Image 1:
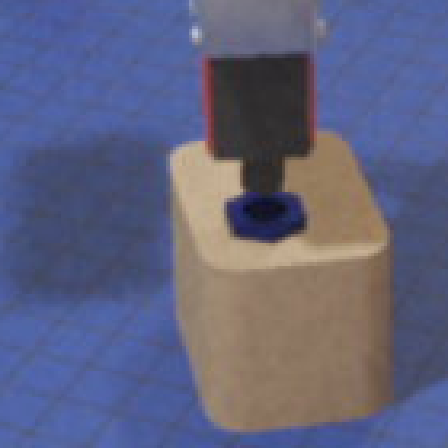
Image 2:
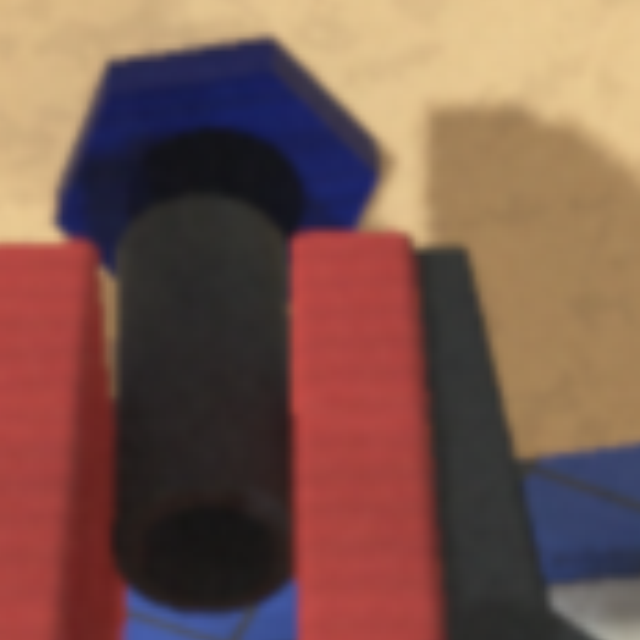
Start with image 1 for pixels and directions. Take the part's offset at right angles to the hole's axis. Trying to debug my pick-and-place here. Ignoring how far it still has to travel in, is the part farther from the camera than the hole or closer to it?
Closer

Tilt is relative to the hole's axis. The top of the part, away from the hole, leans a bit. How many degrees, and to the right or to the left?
5° to the right
